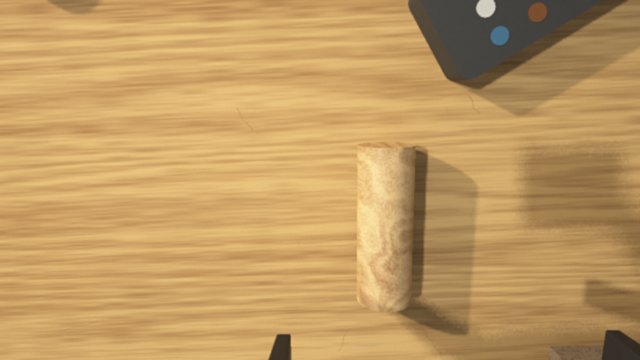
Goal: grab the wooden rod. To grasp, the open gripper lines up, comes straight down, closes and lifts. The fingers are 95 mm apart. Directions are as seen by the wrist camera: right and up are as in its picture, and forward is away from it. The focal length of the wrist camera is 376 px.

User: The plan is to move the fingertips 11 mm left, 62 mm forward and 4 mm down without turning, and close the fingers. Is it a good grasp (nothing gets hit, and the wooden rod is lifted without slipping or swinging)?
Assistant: Yes
